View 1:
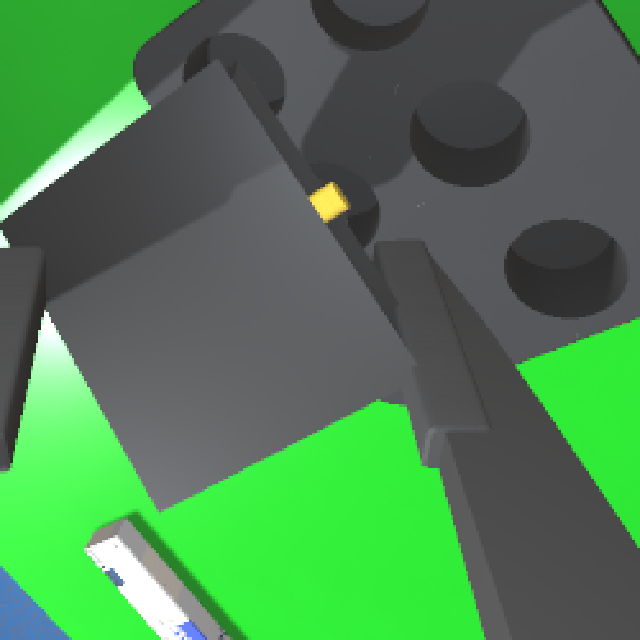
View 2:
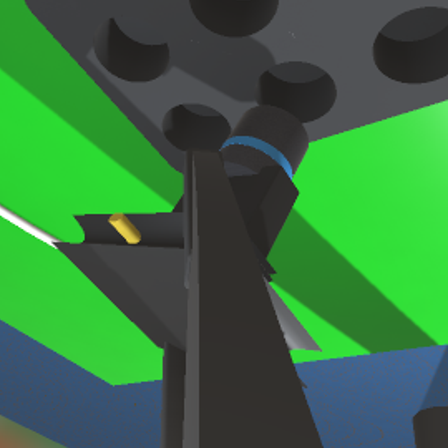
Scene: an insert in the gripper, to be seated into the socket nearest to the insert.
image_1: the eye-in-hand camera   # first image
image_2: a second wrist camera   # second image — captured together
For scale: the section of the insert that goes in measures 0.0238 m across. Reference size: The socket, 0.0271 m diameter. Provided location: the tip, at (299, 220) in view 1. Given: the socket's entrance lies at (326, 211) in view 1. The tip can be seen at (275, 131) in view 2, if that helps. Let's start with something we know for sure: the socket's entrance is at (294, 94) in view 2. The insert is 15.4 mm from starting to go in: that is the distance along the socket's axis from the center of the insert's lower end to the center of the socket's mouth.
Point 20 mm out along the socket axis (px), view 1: (313, 249)
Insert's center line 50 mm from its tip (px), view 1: (227, 266)
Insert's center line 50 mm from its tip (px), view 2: (204, 251)
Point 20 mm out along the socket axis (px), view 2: (291, 134)
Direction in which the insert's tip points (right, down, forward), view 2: [0.50, -0.70, 0.52]
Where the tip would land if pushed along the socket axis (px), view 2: (278, 101)
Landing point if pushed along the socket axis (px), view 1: (310, 192)
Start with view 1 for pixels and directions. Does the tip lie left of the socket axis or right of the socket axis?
Left
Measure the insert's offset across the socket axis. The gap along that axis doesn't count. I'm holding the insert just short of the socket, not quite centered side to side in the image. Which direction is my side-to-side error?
Leftward.
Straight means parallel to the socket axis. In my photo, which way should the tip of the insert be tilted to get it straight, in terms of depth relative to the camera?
Toward the camera
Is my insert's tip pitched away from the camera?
Yes.
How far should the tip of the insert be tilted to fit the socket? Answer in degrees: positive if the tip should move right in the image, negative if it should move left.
-10°
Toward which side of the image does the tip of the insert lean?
Right
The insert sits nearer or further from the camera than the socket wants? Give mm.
Nearer, 3 mm.
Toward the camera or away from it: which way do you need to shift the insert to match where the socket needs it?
Away
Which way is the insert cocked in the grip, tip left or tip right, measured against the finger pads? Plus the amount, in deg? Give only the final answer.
Right, 22°
